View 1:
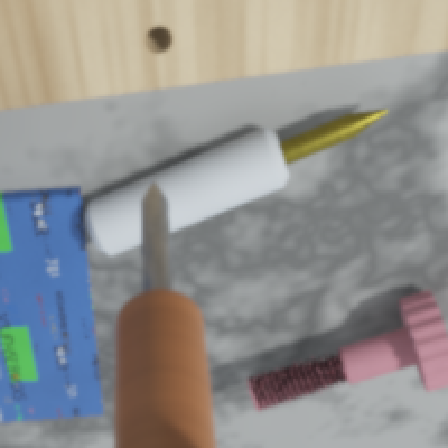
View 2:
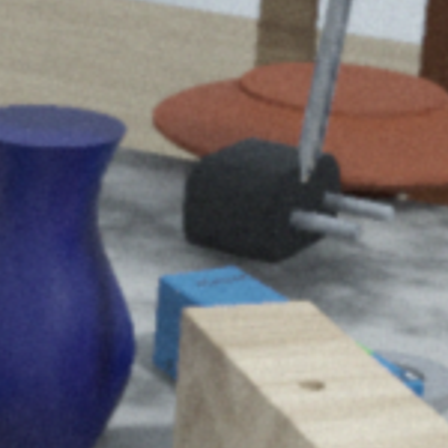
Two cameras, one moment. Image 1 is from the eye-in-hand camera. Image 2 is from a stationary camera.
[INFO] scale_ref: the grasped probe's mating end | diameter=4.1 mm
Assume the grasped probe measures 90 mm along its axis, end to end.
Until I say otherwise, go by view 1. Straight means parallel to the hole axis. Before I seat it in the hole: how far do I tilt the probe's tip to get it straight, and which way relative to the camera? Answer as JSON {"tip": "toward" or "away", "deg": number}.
{"tip": "toward", "deg": 9}
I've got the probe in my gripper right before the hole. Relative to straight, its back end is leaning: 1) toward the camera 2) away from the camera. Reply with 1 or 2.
1
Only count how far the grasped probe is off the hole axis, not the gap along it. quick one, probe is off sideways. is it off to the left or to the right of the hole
to the left
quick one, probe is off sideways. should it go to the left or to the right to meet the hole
to the right
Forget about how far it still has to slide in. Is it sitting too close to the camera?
No
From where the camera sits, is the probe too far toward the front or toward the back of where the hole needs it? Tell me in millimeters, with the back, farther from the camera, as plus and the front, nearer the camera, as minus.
+2.6 mm
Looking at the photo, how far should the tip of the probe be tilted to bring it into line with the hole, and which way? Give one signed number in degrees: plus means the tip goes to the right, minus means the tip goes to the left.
-2°
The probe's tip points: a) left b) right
b
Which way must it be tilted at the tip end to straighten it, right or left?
left
